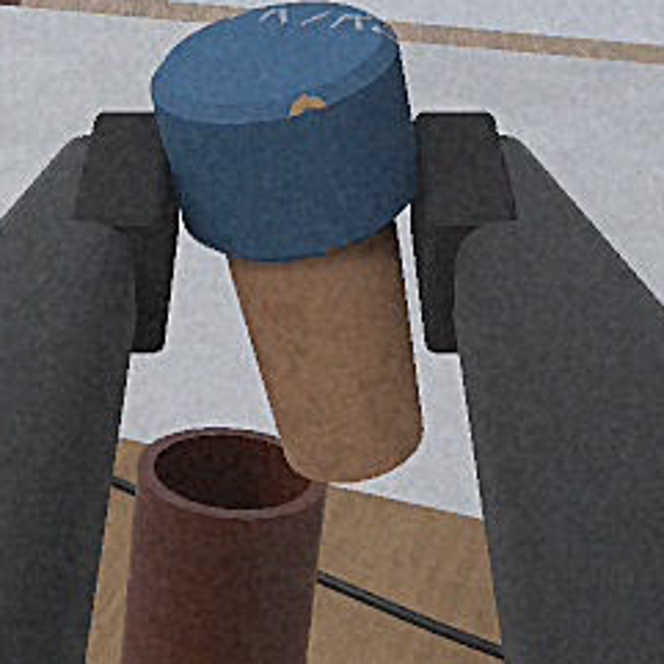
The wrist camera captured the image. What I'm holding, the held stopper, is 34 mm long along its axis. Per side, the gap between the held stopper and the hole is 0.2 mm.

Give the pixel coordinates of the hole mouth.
(232, 470)
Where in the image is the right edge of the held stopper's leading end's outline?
(423, 430)
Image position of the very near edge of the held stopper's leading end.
(354, 482)
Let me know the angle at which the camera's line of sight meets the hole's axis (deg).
63°
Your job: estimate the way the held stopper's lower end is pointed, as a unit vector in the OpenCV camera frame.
[0.18, 0.88, 0.44]
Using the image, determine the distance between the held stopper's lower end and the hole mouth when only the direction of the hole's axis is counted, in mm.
7 mm
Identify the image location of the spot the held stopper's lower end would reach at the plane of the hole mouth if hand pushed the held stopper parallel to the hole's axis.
(343, 520)
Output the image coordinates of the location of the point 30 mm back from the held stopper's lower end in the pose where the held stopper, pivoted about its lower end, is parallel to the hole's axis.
(397, 68)
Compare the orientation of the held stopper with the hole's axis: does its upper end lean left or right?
Left
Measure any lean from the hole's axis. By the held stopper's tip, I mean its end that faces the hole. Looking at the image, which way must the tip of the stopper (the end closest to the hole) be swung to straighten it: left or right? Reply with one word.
left
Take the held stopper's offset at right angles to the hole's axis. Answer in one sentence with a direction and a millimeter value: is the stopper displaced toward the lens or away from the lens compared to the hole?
It is displaced 6 mm toward the lens.
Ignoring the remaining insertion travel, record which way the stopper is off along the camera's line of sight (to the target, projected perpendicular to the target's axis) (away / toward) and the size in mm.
Toward, 6 mm
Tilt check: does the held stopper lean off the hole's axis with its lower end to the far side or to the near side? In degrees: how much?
Far side, 11°
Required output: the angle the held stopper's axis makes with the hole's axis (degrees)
19°
